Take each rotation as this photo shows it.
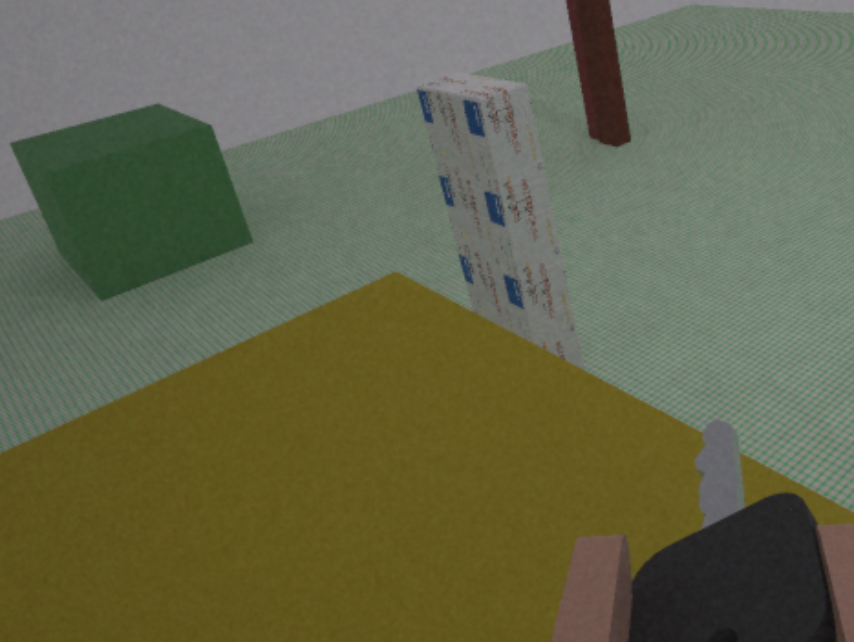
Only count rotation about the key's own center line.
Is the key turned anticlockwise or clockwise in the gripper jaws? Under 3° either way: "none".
Anticlockwise
